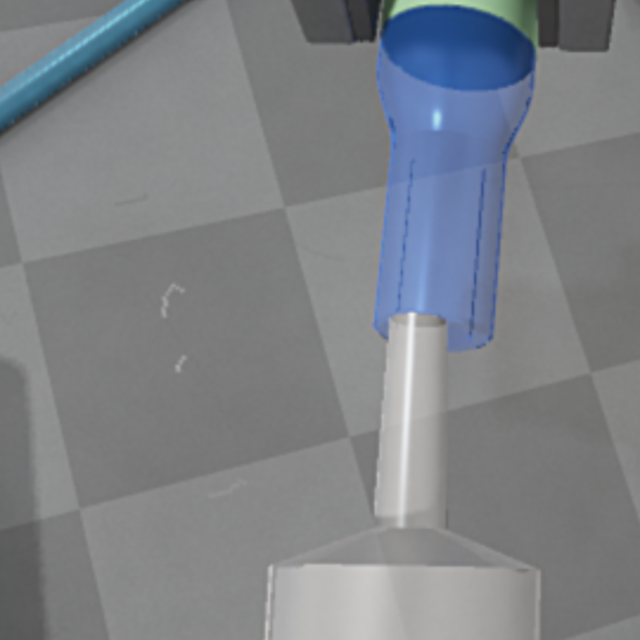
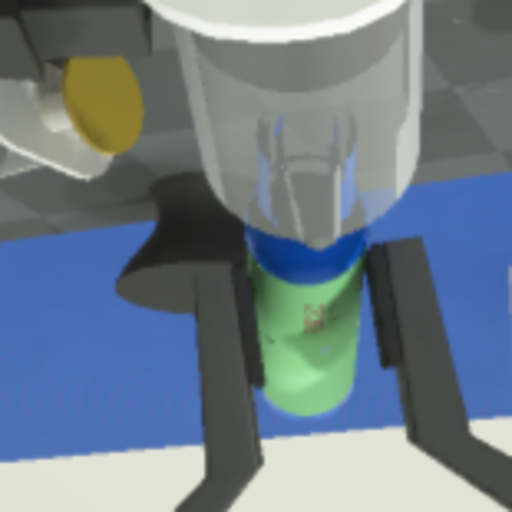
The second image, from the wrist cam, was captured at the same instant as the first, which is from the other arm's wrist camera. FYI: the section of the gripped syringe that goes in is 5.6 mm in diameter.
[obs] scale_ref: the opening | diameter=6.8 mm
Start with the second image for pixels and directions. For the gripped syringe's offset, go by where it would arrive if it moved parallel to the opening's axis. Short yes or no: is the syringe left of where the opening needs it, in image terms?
No

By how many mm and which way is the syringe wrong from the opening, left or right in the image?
1.3 mm right

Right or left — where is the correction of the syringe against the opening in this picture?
Left

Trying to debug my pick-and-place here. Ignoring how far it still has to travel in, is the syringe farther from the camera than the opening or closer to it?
Closer

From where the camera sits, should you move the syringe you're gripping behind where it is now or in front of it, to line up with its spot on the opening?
Behind

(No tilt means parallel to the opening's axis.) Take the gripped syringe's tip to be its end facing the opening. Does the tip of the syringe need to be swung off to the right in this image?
No.

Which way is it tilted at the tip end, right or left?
right

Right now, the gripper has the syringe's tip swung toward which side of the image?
Right

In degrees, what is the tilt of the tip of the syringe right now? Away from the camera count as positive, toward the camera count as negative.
-3.8°

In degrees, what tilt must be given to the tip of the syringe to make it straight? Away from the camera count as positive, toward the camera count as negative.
+3.8°
